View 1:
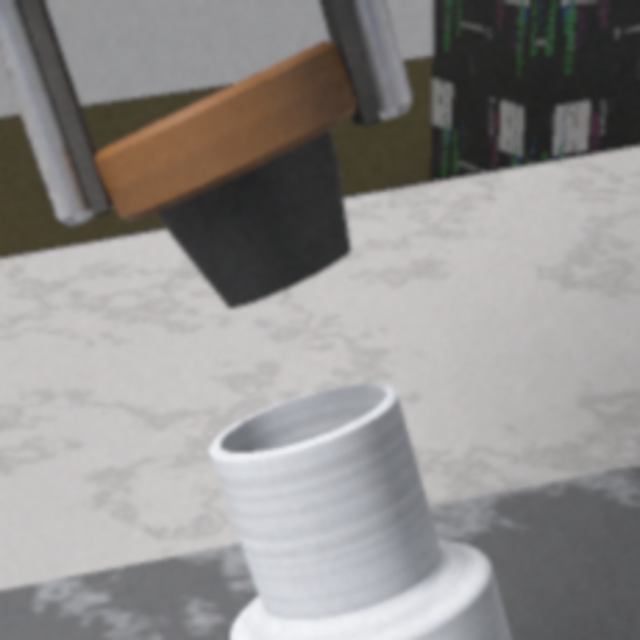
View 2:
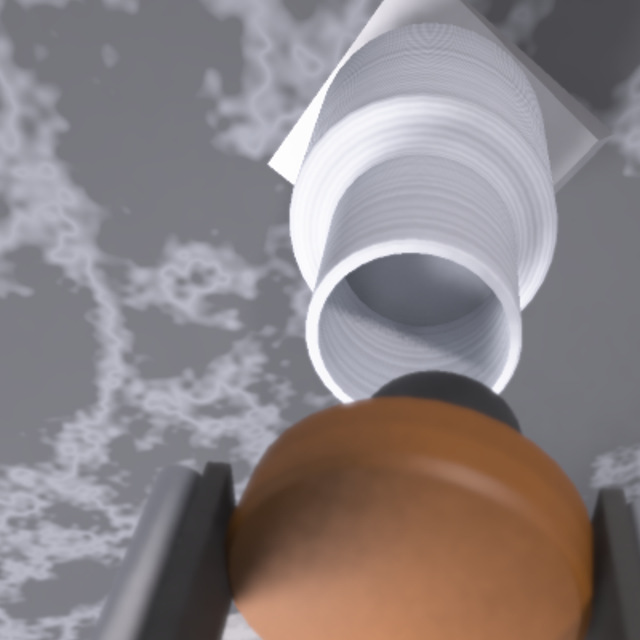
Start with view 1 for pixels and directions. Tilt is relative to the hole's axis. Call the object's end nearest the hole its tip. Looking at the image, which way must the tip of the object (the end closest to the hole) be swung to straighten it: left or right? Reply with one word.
left
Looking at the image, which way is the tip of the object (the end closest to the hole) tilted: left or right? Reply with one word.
right
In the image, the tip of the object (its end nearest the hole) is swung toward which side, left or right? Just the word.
right
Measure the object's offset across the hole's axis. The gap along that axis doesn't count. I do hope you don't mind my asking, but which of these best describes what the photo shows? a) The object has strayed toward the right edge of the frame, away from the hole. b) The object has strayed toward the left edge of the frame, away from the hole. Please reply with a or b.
a
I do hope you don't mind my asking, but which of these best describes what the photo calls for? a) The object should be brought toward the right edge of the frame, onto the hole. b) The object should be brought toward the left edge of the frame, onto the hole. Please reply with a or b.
b
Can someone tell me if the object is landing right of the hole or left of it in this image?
It's landing right of it.
